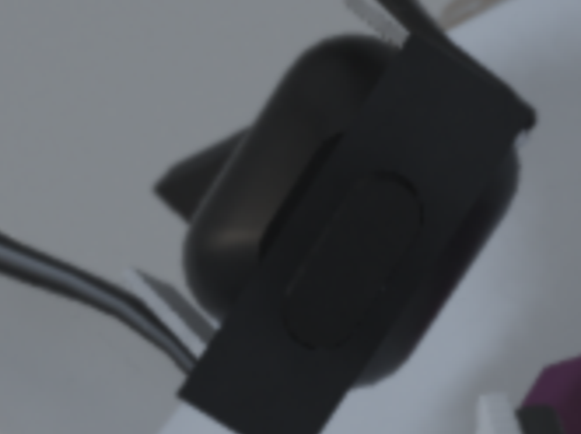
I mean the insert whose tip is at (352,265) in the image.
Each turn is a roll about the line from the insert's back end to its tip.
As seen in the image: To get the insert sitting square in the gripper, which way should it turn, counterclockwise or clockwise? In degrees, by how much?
Clockwise, 6 degrees
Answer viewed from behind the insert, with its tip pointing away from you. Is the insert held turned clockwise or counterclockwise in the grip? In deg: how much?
Clockwise, 6 degrees
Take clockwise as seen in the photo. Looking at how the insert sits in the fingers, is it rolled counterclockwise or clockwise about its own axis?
Counterclockwise
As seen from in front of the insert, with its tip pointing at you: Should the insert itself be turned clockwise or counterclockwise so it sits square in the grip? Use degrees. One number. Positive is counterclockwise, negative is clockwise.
-6
